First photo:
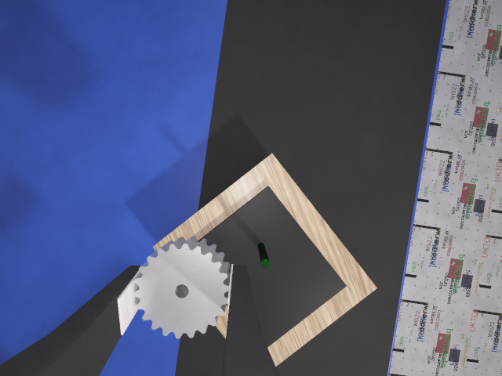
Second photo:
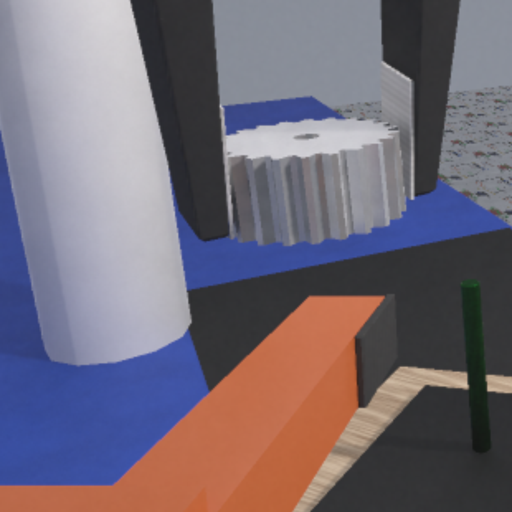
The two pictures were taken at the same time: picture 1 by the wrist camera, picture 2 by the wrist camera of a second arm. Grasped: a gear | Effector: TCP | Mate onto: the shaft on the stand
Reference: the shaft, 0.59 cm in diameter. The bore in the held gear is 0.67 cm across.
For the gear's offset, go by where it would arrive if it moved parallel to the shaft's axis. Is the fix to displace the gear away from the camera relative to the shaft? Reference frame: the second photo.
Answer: Yes

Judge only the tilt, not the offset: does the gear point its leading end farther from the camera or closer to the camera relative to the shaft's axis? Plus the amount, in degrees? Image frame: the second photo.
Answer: 0°

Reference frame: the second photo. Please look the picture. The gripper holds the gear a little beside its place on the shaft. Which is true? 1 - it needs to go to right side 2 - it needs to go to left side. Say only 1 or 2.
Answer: 1

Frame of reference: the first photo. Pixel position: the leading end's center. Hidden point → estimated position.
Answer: (190, 277)

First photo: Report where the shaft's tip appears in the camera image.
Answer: (265, 263)

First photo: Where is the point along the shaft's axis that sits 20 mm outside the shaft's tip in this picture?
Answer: (267, 272)

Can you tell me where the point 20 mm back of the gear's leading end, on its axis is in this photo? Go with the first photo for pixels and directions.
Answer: (182, 290)

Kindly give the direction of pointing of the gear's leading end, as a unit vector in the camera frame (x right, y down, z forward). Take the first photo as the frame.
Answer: [-0.01, -0.03, 1.00]

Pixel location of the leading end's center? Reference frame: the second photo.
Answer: (315, 216)

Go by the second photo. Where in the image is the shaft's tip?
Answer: (469, 282)

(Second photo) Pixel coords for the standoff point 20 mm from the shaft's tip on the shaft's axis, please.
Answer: (465, 218)

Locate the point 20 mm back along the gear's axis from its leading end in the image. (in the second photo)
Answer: (307, 142)

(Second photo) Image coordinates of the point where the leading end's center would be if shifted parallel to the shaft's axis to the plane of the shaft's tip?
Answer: (328, 322)

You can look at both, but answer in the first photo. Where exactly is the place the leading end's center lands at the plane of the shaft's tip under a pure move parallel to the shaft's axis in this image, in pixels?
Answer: (198, 263)
